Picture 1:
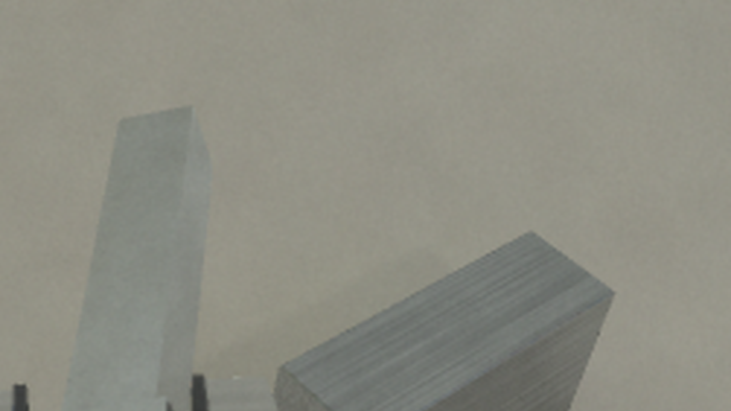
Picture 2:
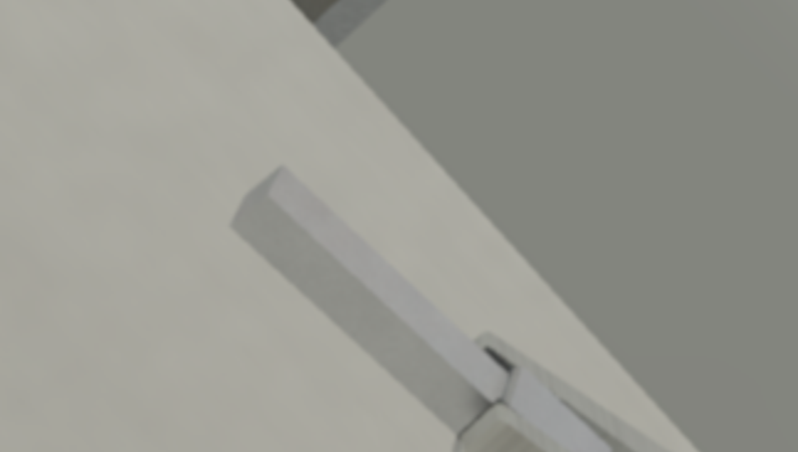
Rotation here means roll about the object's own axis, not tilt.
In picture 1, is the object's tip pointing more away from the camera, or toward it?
away

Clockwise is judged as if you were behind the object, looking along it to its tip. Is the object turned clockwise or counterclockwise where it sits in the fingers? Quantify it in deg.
counterclockwise, 16°

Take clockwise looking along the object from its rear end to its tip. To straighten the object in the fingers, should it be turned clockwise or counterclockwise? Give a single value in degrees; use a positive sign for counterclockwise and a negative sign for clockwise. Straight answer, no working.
-16
